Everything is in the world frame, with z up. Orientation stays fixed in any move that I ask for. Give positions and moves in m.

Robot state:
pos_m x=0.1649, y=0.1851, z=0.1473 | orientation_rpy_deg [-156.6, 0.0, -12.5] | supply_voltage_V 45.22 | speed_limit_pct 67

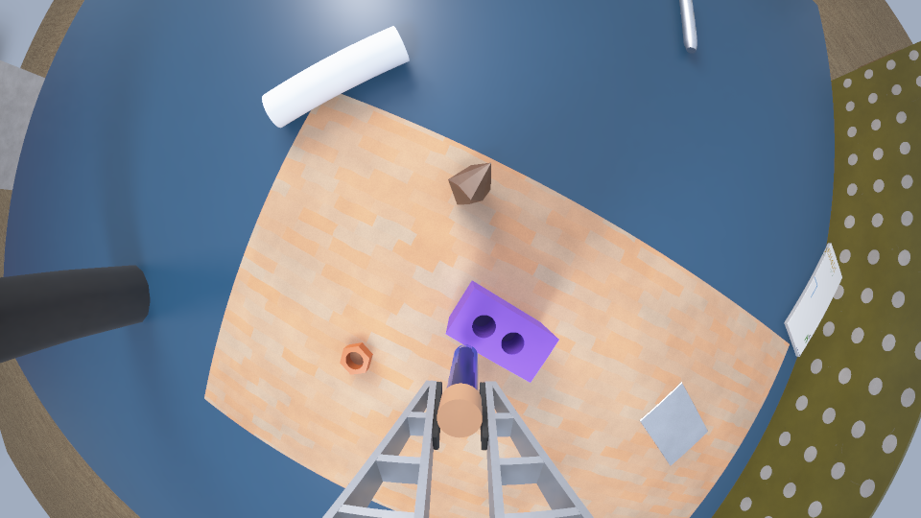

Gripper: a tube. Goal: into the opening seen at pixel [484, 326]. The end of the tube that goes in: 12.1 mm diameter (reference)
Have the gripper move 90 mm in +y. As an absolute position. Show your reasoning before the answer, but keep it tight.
Now at x=0.1649, y=0.1851, z=0.1473
Move by x=0.0000, y=0.0900, z=0.0000
x: 0.1649 + 0.0000 = 0.1649
y: 0.1851 + 0.0900 = 0.2751
z: 0.1473 + 0.0000 = 0.1473
Answer: x=0.1649, y=0.2751, z=0.1473

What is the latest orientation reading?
[-156.6, 0.0, -12.5]
